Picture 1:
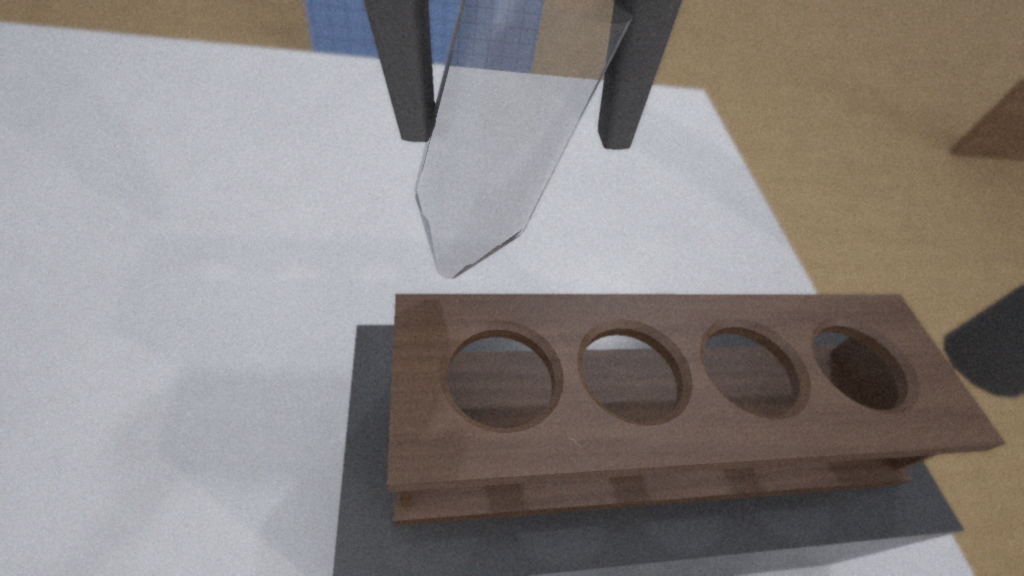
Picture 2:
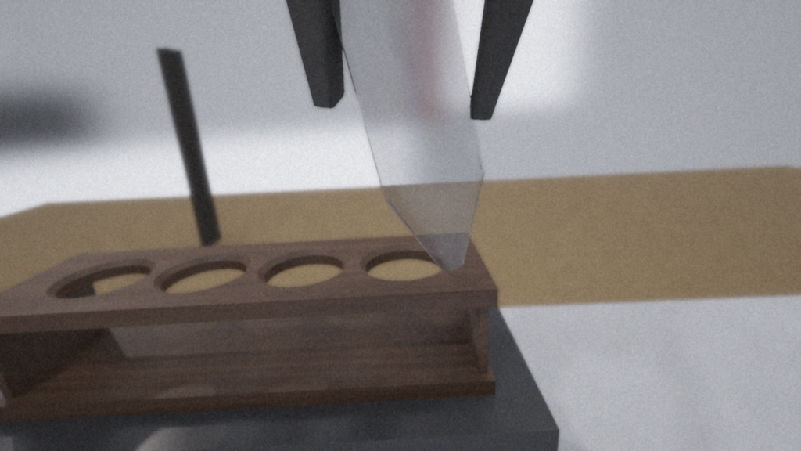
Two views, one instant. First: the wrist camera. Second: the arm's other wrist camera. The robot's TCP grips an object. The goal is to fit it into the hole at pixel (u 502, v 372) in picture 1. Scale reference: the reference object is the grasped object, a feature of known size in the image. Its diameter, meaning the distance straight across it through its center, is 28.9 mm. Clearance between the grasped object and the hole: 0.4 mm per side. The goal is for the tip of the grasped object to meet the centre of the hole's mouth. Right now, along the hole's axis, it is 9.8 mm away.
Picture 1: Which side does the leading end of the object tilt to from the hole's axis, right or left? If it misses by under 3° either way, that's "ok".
left
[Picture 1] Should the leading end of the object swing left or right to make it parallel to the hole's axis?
right
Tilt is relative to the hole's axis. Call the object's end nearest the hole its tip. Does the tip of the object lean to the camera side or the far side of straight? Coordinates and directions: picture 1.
It leans to the camera side, by 3.3°.
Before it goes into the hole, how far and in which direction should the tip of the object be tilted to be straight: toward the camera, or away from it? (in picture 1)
3.3° away from the camera
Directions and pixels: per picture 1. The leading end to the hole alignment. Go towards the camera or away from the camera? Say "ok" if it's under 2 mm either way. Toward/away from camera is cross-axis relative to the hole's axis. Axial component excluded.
towards
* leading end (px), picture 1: (448, 269)
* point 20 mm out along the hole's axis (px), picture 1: (513, 332)
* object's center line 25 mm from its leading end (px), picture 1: (472, 204)
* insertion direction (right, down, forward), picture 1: [-0.15, 0.60, 0.78]
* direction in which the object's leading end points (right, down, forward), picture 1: [-0.33, 0.61, 0.72]
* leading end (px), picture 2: (451, 264)
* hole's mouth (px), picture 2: (404, 260)
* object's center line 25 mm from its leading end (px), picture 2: (433, 186)
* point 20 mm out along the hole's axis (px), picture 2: (401, 209)
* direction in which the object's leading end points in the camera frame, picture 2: [0.24, 0.91, 0.33]
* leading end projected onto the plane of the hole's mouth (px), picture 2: (451, 293)
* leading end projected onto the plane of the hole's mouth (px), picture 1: (446, 289)
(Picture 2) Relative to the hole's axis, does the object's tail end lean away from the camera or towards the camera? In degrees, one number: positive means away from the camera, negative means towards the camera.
-1.9
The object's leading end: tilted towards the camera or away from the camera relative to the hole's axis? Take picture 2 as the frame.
away
